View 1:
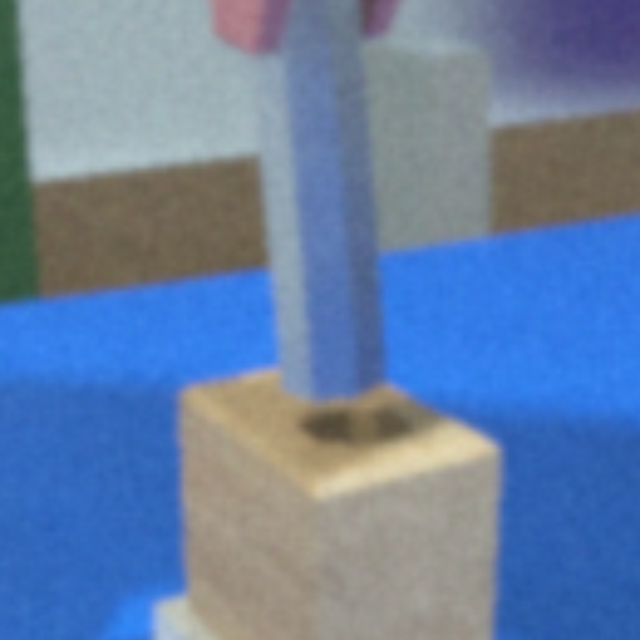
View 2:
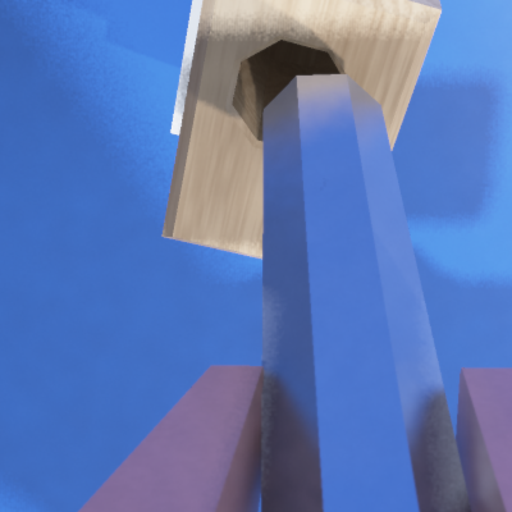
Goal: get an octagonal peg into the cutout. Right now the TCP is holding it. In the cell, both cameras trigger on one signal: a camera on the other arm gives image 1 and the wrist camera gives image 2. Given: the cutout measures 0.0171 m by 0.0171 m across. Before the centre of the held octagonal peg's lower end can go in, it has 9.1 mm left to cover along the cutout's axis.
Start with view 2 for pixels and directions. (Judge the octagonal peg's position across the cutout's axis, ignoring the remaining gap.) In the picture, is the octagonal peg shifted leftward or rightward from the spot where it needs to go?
It's shifted rightward.

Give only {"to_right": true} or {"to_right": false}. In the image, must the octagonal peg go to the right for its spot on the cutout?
{"to_right": false}
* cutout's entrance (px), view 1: [357, 422]
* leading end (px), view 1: [334, 378]
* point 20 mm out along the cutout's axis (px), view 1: [356, 305]
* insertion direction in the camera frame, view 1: [0.07, 0.97, 0.23]
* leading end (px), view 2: [323, 129]
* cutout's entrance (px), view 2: [290, 100]
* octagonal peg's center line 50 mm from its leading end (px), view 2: [348, 371]
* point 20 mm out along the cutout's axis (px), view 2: [283, 168]
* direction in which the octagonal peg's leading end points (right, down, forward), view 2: [-0.08, -0.65, 0.76]
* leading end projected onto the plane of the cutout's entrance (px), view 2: [324, 100]
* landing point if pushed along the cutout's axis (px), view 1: [334, 431]

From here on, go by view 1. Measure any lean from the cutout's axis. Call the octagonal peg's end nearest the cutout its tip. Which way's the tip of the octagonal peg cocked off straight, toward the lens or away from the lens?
Away

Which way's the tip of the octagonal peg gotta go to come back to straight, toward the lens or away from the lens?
Toward
